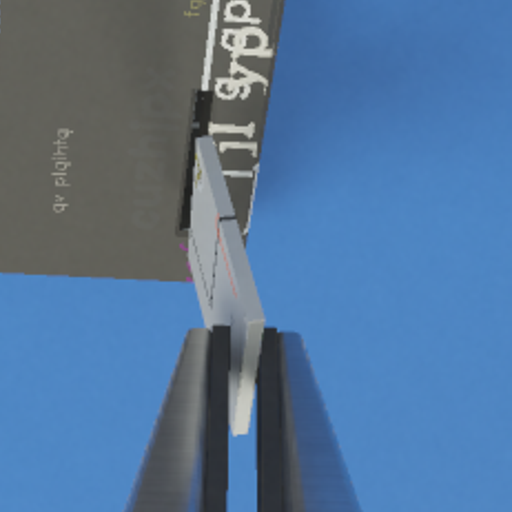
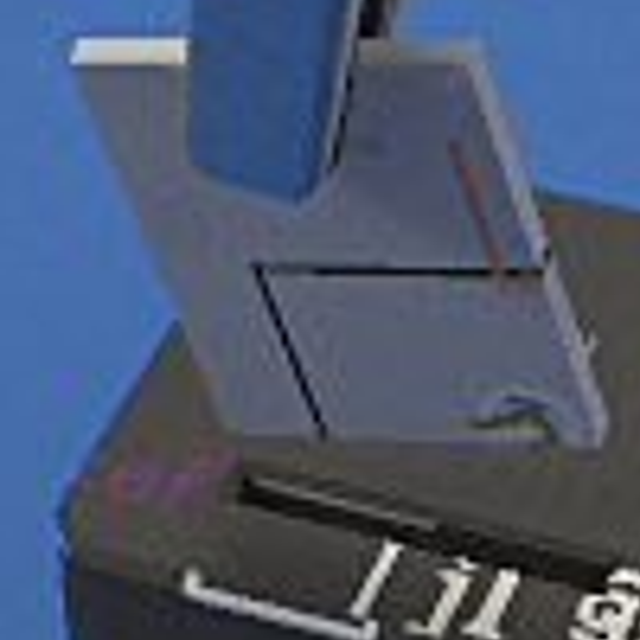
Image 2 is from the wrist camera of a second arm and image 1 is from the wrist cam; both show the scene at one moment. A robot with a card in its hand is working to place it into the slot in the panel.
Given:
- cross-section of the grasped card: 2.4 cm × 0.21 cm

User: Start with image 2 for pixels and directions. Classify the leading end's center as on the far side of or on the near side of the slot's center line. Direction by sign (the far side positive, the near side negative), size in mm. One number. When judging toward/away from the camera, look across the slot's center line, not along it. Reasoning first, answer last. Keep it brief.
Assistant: Image 2: leading end at x=416, y=429, slot at x=420, y=526
Image 1: leading end at x=199, y=197, slot at x=196, y=165
Let g be the gap along the axis, d the offset away from image 2's camera, and s the offset to the right in image 2
s ≈ -0.1 mm
In image 2 it looks 5.8 mm out along the axis: 0.72 g + 0.7 d = 5.8
In image 1 it looks 0.0 mm across the axis (right is positive): -0.98 d - 0.19 s = 0.0
Solving: g = 8.0 mm, d = 0.0 mm
So: 0.0
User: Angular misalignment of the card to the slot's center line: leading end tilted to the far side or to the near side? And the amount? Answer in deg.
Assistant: 5 degrees to the far side
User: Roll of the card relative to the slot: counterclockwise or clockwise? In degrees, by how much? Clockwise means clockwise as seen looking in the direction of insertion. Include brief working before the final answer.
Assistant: Across its leading end, its midline runs from x=233, y=422 to x=605, y=436
Matched to the slot, that would run from x=237, y=410 to x=601, y=448
So it's rolled about 4° counterclockwise
So: 4 degrees counterclockwise
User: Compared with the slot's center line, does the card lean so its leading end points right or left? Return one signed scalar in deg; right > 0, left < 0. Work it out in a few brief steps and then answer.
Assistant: Leading end at x=416, y=429
20 mm back along its center line: x=327, y=199
If it were straight, that would be at x=410, y=172
The difference has a component of 83.6 px left
At about 17.51 px/mm, that's 83.6 / 17.51 = 4.8 mm
Its tail end leans asin(4.8 / 20) = 14° that way, so its leading end points right
So: 14
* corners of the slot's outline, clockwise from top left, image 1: x=196, y=92, x=214, y=93, x=195, y=233, x=179, y=233
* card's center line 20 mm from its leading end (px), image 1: x=228, y=307
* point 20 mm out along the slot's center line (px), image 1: x=204, y=247
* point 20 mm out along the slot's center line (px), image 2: x=414, y=278
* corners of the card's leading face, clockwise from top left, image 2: x=238, y=409, x=609, y=422, x=601, y=449, x=228, y=435
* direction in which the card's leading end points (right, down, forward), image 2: [0.25, 0.71, 0.66]
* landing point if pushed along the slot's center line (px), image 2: x=418, y=525
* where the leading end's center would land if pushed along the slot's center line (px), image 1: x=196, y=166
